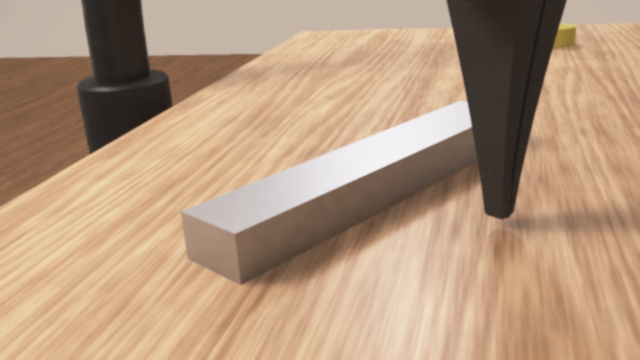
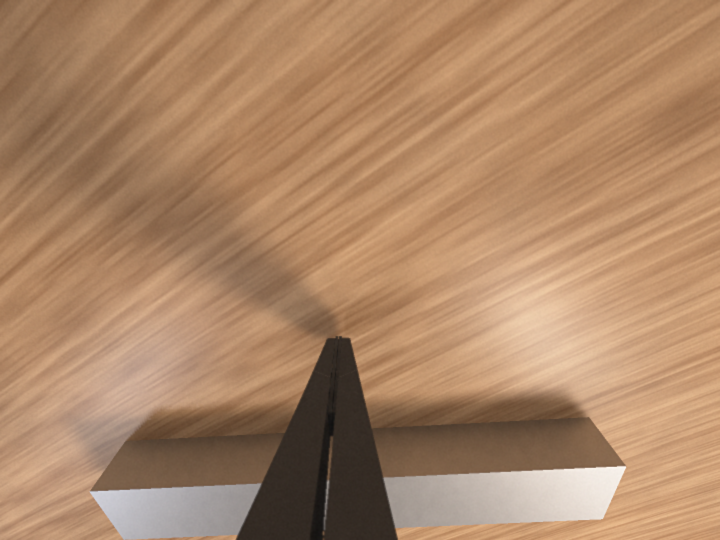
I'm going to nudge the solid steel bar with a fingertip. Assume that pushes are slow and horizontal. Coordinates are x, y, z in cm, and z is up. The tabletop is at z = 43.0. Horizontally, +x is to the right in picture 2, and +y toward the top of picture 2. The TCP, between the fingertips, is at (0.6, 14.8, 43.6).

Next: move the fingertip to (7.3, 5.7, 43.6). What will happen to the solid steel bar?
It slides, and turns clockwise by about 20° (seen from above).

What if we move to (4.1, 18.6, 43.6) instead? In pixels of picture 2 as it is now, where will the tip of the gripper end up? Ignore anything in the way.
(428, 265)
